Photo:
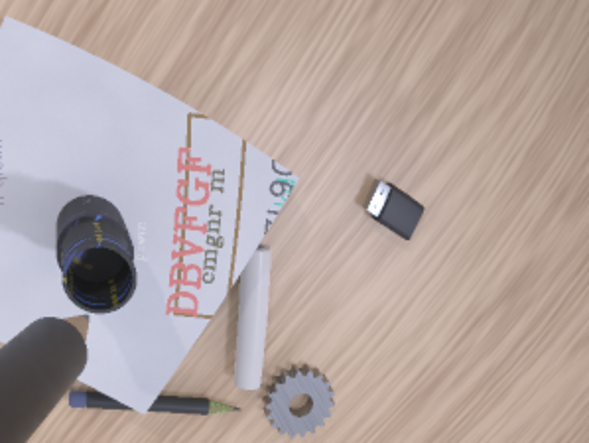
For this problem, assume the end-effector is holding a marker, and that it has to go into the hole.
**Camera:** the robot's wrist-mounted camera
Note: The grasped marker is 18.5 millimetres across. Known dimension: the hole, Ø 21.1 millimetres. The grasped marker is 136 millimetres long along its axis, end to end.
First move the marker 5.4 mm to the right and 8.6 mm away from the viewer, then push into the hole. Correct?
Not yet. That move goes the wrong way. Swing the marker's back end 16° to the right and 9° away from the viewer, pivoting on its leading end. Move the marker 5.4 mm to the right and 8.6 mm toward the viewer. Then guide it straight in.
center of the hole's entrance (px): (99, 279)
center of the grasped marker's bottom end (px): (86, 317)
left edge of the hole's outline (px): (66, 282)
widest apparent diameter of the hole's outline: 67 px
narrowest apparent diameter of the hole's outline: 62 px
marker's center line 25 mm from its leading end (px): (63, 340)
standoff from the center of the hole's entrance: 9.3 mm
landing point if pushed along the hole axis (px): (86, 305)
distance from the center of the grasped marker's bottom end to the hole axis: 10.2 mm
